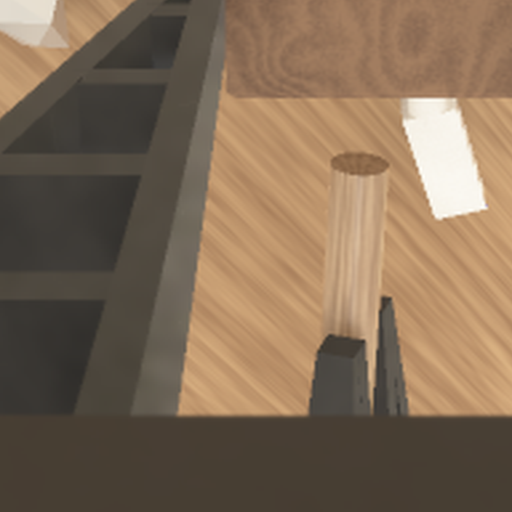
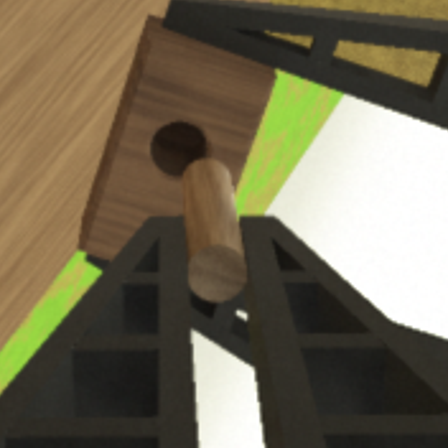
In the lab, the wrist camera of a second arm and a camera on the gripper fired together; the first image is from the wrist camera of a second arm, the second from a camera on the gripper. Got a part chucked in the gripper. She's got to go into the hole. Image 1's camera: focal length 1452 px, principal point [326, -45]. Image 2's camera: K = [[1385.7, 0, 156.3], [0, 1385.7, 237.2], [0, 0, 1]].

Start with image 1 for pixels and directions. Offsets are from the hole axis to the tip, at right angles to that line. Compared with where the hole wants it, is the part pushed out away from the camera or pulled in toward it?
Pulled in
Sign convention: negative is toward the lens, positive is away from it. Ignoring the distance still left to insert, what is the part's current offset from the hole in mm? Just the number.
-4.0
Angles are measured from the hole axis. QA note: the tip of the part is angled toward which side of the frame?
Right
